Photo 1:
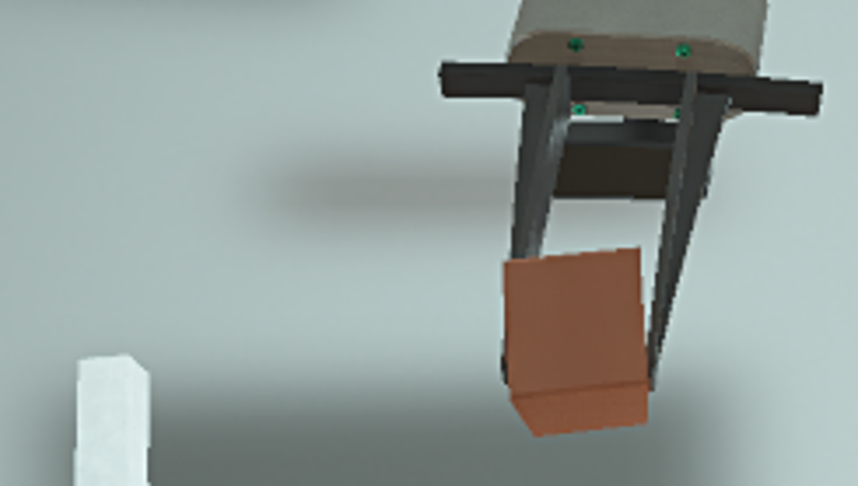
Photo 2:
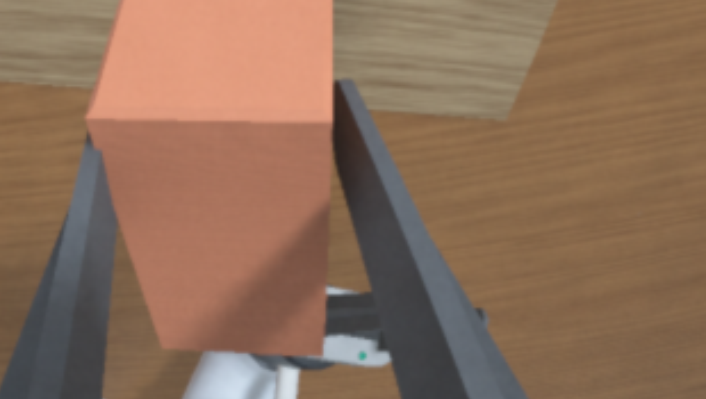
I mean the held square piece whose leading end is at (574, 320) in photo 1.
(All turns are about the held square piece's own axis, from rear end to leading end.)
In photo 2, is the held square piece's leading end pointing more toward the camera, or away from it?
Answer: Away
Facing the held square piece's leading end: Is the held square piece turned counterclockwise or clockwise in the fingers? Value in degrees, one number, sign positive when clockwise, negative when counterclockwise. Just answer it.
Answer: -9
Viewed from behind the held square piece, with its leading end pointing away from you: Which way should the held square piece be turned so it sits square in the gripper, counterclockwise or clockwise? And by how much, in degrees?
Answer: Counterclockwise, 9°
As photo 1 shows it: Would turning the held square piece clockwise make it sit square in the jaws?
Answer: Yes
